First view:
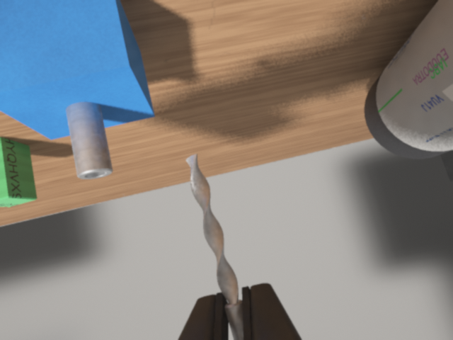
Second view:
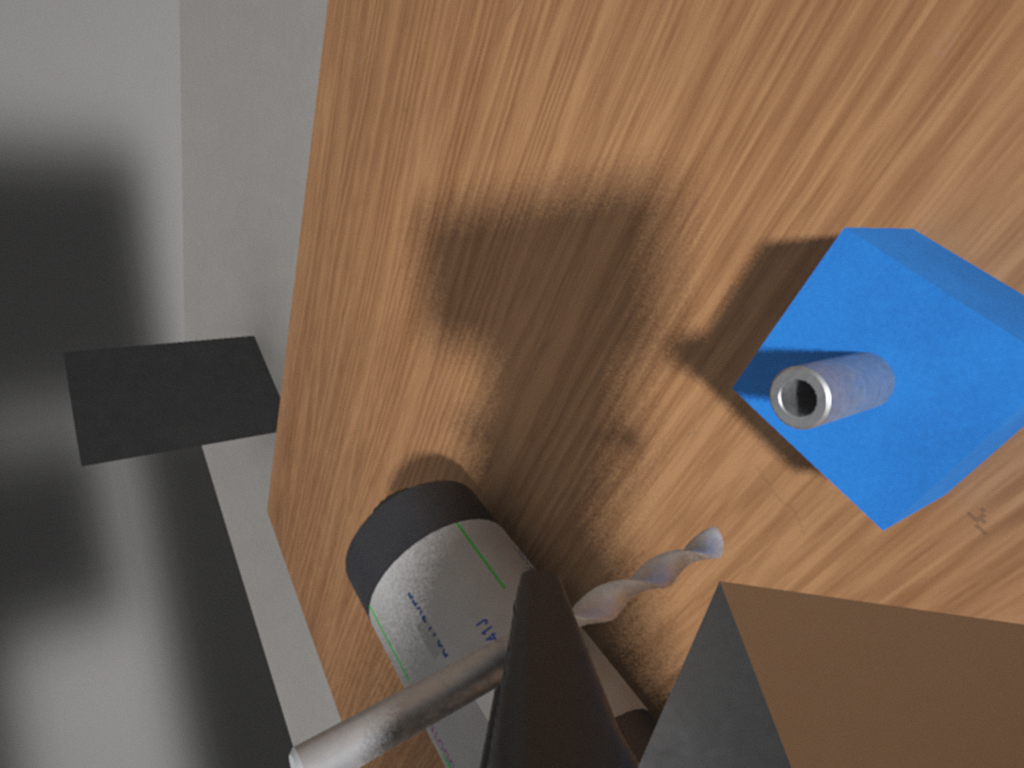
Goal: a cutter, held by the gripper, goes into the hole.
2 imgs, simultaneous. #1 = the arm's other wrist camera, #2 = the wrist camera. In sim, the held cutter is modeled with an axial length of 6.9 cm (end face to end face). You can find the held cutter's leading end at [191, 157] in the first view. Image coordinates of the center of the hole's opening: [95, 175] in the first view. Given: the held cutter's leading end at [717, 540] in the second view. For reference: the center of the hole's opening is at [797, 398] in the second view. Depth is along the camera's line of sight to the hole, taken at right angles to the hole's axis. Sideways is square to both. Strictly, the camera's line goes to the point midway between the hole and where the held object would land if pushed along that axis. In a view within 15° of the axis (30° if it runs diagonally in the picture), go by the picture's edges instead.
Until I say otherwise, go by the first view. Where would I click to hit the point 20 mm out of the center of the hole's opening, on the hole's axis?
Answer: [109, 247]

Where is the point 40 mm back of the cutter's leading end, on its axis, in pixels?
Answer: [236, 311]

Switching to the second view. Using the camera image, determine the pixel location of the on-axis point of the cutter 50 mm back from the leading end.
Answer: [456, 685]

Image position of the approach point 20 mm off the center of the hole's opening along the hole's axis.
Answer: [710, 422]

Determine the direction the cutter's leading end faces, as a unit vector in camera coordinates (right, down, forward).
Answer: [0.80, -0.20, 0.57]

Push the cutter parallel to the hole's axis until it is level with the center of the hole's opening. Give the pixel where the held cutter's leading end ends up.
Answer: [727, 536]

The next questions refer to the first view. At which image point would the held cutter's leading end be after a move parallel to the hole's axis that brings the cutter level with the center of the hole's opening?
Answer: [189, 148]

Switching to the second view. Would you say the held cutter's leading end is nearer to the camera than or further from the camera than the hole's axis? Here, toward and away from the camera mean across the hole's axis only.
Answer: further

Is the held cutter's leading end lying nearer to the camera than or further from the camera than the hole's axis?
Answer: further

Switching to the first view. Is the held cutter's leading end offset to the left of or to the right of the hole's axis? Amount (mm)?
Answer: right, 26 mm

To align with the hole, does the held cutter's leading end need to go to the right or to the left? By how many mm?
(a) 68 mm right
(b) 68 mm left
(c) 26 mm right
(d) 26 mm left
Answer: d

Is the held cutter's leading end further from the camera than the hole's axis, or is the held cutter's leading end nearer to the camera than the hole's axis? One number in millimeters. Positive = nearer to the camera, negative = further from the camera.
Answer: 9

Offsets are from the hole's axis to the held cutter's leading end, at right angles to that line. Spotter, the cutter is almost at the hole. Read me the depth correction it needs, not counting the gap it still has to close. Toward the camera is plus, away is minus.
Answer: -9 mm
